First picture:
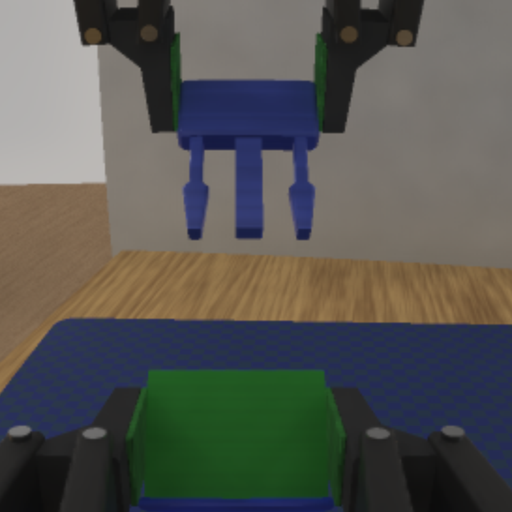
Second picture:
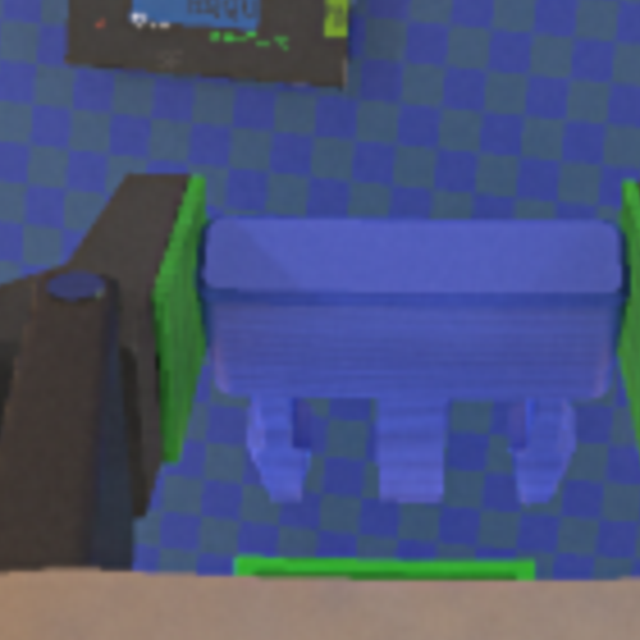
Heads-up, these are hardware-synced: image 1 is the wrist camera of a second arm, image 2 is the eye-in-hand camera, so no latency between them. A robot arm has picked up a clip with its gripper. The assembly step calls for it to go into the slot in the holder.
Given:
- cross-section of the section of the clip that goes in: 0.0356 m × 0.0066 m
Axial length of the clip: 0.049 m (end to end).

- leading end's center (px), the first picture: (249, 234)
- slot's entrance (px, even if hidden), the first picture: (236, 376)
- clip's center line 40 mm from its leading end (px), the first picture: (248, 110)
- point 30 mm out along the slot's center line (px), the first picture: (236, 261)
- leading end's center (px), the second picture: (410, 477)
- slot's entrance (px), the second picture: (384, 598)
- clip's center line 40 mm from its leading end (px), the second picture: (412, 304)
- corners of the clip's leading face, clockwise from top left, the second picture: (273, 449), (548, 452), (550, 503), (270, 500)
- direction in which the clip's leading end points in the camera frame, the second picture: [-0.03, 0.66, 0.75]
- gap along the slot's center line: 38.3 mm
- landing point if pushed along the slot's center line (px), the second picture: (409, 591)
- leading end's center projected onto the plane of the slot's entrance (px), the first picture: (250, 377)
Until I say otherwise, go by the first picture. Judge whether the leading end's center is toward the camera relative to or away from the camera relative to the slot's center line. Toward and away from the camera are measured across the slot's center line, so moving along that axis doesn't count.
away
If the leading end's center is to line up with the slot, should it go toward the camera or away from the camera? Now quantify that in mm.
toward, 1.2 mm
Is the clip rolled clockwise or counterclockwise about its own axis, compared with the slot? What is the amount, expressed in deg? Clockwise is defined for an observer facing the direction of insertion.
0 deg
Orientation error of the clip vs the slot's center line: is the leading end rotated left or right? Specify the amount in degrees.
0 deg
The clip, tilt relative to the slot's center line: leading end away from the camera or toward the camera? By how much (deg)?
0 deg
